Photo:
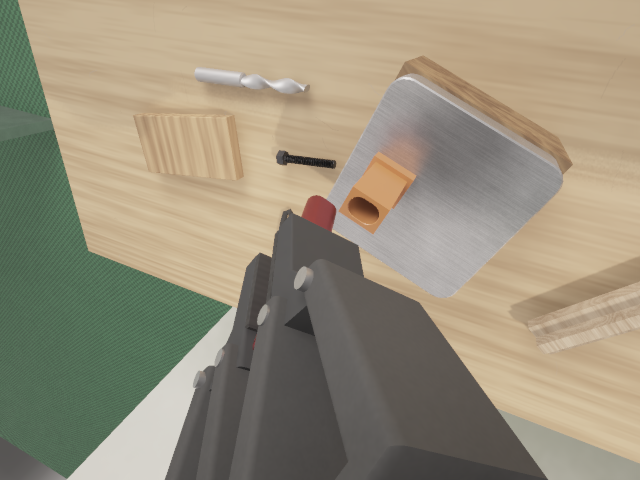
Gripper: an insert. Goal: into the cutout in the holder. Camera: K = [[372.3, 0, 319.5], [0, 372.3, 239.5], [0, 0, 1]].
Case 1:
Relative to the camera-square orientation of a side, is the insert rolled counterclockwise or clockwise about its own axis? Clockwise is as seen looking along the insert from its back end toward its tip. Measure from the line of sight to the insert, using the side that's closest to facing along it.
Clockwise
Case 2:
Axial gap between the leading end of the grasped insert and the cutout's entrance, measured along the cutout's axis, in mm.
9.2 mm
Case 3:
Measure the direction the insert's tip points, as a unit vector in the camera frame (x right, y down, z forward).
[0.16, -0.59, 0.79]
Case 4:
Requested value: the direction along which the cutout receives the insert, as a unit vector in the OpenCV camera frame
[0.39, -0.46, 0.80]
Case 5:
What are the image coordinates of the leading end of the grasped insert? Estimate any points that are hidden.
(321, 207)
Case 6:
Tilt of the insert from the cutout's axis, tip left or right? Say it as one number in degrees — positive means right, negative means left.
-13
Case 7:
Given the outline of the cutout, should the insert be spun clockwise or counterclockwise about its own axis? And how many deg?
Counterclockwise, 11°
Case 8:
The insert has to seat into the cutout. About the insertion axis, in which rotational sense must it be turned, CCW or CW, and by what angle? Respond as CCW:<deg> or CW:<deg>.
CCW:11
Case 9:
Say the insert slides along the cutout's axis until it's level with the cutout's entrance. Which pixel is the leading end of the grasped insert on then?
(330, 198)
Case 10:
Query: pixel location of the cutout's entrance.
(363, 211)
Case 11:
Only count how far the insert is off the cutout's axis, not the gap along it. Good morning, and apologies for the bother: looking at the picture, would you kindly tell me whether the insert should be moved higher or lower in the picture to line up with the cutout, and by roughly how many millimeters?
Lower, by 3.1 mm
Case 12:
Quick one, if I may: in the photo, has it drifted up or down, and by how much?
Up, 3.1 mm
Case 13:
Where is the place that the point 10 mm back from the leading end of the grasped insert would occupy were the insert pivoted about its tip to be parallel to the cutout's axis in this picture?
(310, 218)
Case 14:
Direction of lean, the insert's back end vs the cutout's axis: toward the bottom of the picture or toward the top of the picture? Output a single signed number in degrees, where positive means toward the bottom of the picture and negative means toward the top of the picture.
7
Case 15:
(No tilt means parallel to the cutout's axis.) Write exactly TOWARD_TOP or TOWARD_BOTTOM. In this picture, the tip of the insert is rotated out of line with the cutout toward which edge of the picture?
TOWARD_TOP
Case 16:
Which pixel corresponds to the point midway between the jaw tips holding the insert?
(300, 257)
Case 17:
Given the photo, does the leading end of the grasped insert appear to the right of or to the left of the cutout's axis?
Left
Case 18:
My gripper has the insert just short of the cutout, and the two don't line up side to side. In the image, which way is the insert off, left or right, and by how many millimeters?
Left, 13.6 mm
